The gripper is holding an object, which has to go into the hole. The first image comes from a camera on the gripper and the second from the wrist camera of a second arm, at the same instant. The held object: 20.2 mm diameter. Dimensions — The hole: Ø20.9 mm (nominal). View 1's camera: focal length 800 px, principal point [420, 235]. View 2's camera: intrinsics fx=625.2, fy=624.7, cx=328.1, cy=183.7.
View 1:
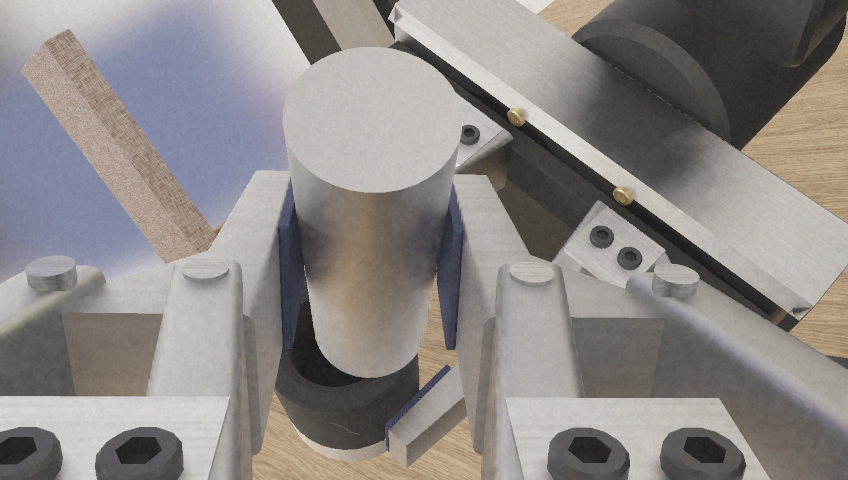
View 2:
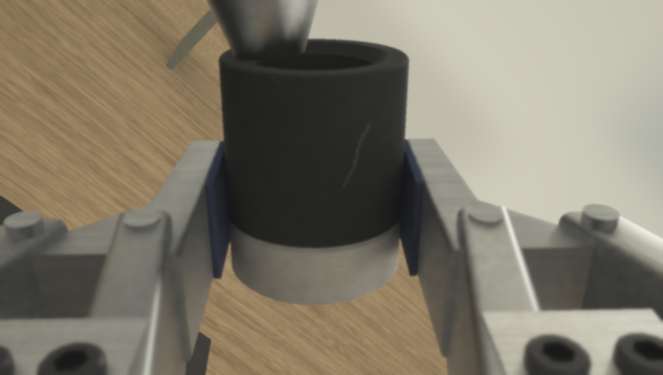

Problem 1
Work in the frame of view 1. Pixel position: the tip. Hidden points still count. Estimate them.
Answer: [369, 347]
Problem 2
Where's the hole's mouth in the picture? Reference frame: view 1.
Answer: [336, 332]
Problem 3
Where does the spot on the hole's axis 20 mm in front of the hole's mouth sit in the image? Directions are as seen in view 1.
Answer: [323, 289]
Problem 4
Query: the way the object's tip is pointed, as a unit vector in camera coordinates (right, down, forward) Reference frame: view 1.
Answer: [-0.06, 0.47, 0.88]
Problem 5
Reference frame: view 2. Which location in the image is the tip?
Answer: [269, 51]
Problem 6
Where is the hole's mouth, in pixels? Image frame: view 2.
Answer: [314, 54]
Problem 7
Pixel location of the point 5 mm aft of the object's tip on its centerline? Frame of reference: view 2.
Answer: [266, 20]
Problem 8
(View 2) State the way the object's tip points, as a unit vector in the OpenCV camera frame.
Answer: [0.06, 0.90, 0.43]
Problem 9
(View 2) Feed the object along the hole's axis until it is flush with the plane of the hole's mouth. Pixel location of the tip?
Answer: [269, 57]
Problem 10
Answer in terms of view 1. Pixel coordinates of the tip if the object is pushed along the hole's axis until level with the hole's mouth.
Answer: [370, 349]
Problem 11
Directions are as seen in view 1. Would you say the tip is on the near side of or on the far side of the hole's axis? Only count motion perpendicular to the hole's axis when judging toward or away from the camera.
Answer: Near side
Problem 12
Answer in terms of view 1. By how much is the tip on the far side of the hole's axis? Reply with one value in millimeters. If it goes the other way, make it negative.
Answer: -5
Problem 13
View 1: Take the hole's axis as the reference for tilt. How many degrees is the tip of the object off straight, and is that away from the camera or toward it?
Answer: 2°, away from the camera
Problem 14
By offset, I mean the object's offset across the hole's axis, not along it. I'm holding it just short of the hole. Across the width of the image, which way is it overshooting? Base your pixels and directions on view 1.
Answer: To the right.
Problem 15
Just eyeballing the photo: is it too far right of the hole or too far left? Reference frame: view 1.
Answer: It's too far right.
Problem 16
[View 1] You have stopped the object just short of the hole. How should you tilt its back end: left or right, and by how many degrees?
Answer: Left, 4°
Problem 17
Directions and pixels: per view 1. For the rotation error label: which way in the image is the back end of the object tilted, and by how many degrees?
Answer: Right, 4°
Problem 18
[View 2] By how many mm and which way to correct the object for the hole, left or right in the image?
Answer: 7 mm right
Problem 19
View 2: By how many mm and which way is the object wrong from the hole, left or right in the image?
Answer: 7 mm left
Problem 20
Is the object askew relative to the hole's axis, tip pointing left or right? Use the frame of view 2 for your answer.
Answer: Right
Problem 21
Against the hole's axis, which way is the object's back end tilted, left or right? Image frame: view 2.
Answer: Left
